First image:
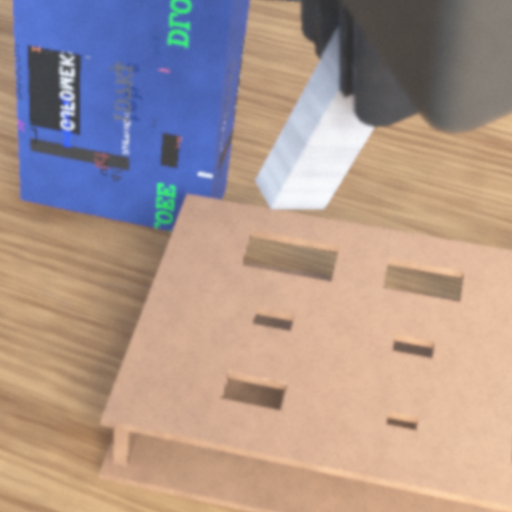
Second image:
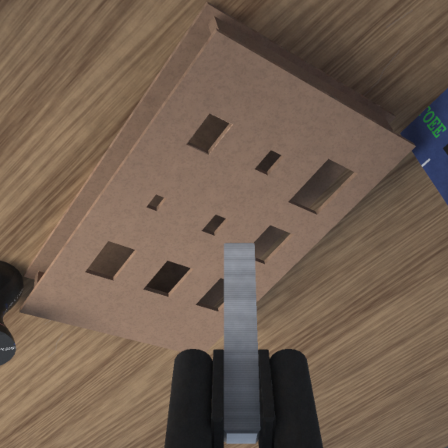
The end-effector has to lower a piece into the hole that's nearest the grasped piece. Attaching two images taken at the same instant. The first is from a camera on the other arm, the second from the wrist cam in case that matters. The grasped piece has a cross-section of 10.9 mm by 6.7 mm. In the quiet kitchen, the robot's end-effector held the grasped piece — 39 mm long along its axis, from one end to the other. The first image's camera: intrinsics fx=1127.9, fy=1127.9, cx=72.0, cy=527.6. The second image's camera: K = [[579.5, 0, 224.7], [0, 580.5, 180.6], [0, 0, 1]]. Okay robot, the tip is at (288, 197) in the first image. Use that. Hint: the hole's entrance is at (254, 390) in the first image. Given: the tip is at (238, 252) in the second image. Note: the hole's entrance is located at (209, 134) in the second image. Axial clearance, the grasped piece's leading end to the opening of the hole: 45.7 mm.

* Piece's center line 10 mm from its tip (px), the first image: (315, 149)
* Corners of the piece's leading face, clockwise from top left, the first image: (257, 185), (305, 185), (318, 208), (271, 208)
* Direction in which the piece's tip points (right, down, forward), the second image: [0.00, -0.82, 0.57]
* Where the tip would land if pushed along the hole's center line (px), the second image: (209, 134)
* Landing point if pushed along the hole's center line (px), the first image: (253, 390)
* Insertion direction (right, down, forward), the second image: [-0.16, -0.65, 0.74]
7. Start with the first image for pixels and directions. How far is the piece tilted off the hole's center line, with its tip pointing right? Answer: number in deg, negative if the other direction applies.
-17
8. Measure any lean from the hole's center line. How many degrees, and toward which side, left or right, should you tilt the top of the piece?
17 degrees, left
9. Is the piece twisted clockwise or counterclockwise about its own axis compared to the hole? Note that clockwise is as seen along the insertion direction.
Counterclockwise
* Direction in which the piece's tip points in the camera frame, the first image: [-0.29, 0.54, 0.79]
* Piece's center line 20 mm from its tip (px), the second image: (240, 339)
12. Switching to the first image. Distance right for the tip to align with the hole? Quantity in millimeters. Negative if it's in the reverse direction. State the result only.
0
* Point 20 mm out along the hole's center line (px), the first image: (268, 314)
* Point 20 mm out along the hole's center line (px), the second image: (220, 179)
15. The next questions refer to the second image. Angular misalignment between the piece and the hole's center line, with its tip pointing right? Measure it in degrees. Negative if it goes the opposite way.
+12
